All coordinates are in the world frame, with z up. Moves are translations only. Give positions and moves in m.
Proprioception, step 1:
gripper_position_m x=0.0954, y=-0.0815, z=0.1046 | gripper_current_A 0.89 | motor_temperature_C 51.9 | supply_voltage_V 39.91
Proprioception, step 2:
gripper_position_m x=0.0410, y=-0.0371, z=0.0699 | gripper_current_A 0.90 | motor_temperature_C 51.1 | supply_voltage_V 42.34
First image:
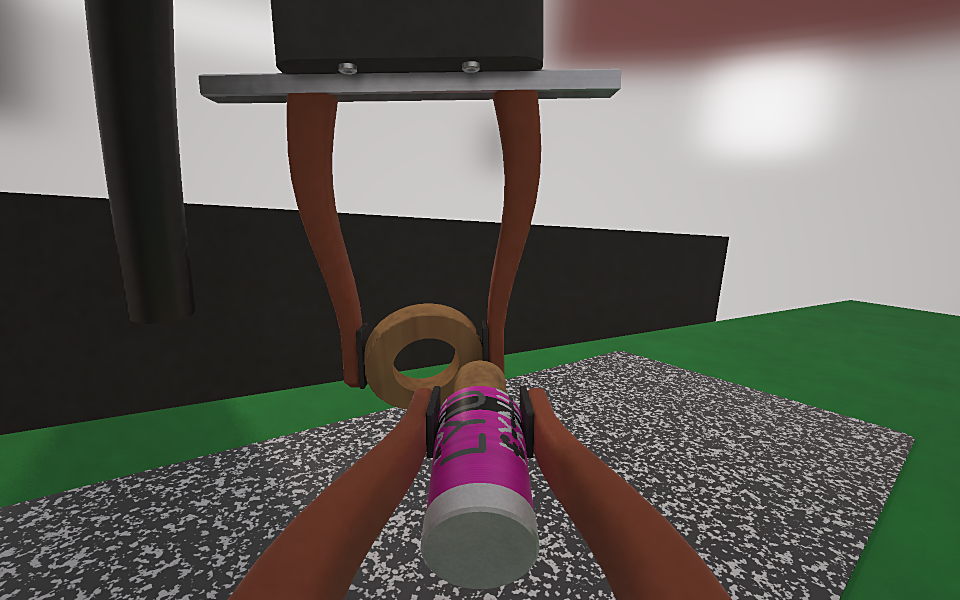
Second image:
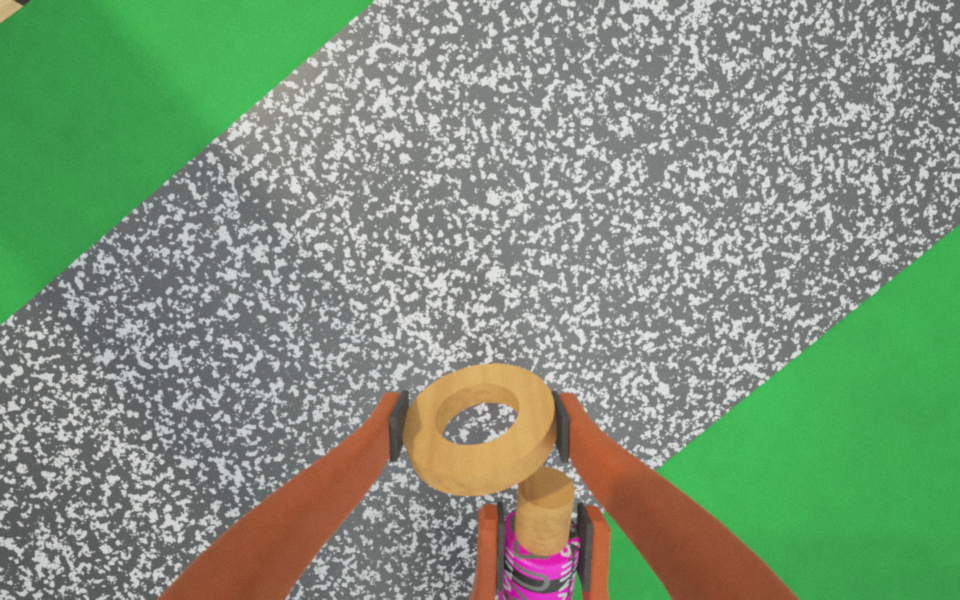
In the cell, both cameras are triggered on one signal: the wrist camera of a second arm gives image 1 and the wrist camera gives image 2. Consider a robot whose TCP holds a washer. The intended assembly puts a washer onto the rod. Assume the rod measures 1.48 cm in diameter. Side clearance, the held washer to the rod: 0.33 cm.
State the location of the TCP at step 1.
x=0.0954, y=-0.0815, z=0.1046
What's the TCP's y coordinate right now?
-0.0371
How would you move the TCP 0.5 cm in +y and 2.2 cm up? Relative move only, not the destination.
x=0.0000, y=0.0050, z=0.0220
